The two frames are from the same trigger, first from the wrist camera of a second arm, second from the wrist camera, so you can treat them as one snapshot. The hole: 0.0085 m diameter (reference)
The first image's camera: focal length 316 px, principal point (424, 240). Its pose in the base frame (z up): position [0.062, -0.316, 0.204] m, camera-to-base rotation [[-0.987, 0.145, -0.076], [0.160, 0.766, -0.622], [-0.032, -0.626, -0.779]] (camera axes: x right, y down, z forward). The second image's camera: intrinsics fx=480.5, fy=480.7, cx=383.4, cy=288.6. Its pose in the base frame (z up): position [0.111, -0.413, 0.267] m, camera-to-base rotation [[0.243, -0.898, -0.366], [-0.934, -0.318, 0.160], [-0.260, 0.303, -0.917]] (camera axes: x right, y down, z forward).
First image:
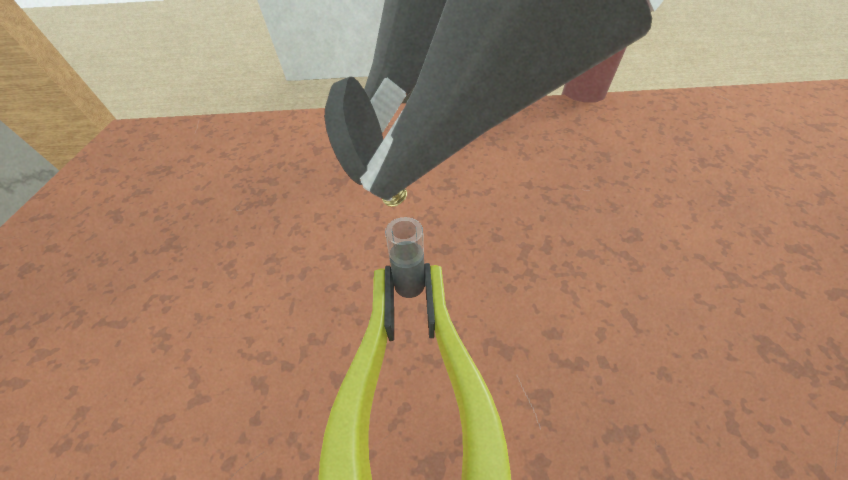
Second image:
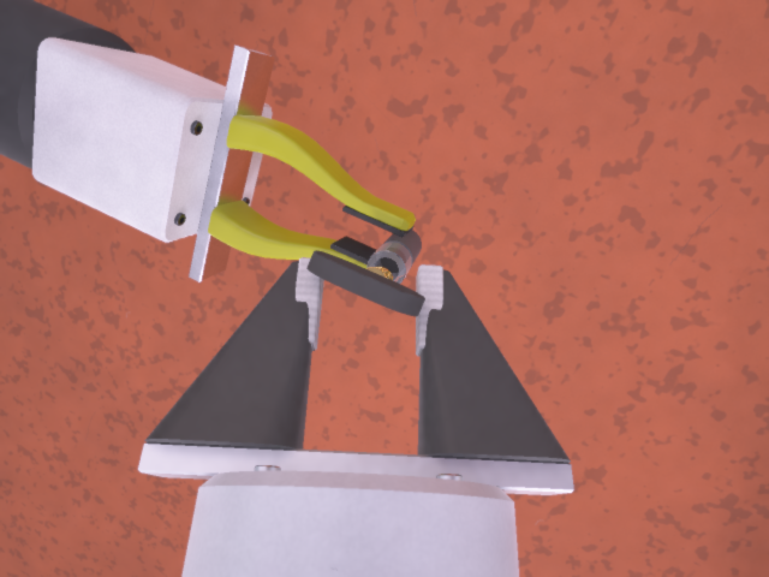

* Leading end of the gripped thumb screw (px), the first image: (395, 197)
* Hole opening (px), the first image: (404, 229)
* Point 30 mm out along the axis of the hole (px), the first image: (396, 153)
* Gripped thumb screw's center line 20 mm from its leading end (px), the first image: (366, 145)
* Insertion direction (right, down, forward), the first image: [0.02, 0.66, 0.75]
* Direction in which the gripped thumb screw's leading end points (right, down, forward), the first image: [0.33, 0.59, 0.73]
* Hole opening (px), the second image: (386, 270)
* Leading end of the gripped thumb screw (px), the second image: (380, 280)
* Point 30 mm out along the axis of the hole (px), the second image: (361, 303)
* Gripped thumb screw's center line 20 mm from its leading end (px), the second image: (369, 282)
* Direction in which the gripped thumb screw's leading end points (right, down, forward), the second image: [0.13, -0.04, 0.99]
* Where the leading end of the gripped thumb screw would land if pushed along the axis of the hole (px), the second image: (390, 266)
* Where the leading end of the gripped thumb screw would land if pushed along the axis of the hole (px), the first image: (399, 228)
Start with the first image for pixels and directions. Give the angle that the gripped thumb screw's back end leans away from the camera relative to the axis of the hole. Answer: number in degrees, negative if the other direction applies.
0
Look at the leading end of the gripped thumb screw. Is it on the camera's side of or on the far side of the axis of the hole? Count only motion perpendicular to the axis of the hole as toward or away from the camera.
Far side
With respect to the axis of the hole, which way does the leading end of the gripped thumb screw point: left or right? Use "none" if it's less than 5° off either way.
Right
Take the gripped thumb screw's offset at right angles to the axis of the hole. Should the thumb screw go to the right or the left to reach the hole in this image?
The right
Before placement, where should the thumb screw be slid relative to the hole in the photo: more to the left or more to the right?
It should be slid more to the right.
